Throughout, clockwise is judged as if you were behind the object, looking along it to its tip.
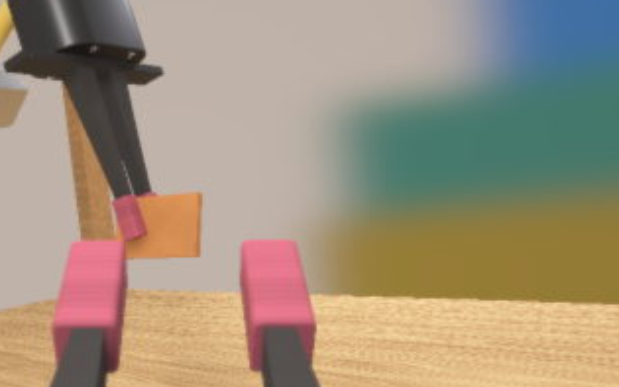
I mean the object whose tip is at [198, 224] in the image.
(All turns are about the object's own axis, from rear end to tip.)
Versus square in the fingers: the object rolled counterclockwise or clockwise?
counterclockwise

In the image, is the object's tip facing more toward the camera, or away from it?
toward
